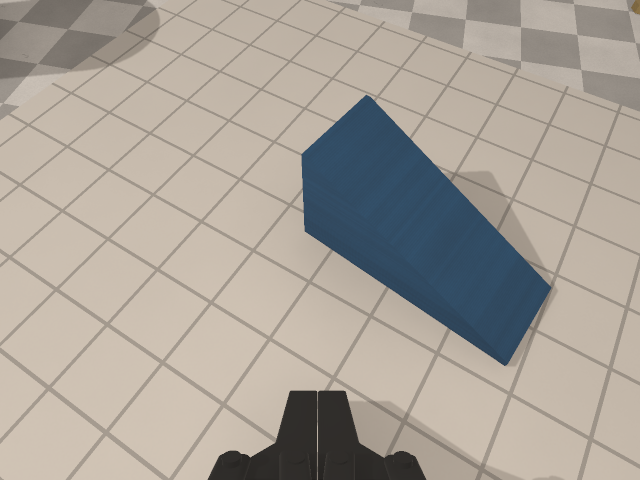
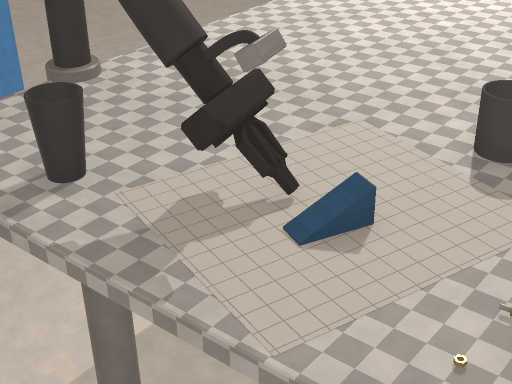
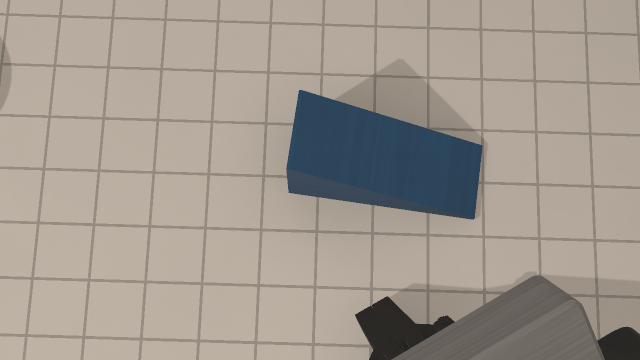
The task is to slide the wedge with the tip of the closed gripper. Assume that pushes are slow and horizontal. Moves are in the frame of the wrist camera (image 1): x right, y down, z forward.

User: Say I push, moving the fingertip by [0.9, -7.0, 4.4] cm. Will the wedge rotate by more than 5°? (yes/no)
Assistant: yes

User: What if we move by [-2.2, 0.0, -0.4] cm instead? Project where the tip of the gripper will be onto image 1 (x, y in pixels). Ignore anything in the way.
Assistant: [247, 410]
